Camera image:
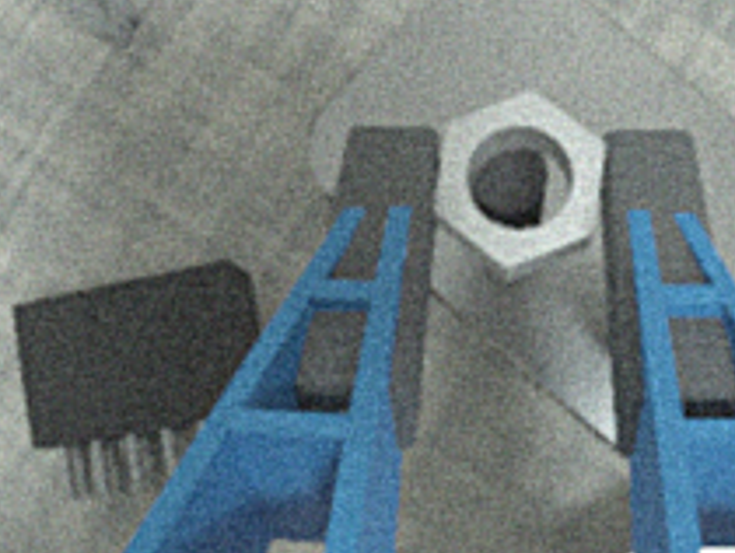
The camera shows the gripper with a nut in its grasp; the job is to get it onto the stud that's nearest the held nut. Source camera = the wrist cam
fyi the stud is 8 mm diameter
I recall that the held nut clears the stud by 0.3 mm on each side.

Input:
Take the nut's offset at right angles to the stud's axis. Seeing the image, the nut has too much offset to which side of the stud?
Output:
The right
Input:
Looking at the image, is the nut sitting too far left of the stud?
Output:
No
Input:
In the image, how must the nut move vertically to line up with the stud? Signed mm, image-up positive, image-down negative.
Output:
+4.5 mm
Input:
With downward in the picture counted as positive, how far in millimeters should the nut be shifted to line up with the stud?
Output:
-4.5 mm
